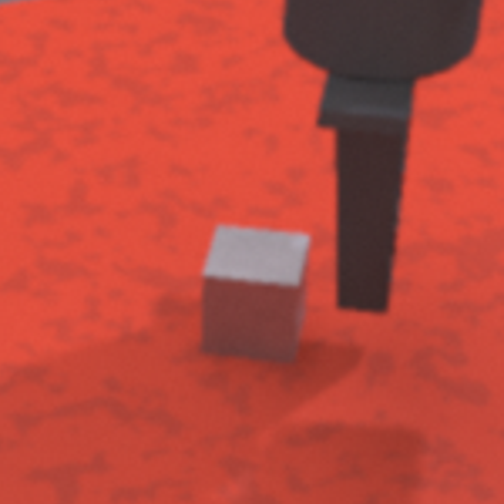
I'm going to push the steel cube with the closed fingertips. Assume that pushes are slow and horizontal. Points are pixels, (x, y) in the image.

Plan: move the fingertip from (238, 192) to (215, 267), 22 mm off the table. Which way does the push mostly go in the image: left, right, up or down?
down

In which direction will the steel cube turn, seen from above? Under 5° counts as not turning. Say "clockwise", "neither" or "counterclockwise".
counterclockwise
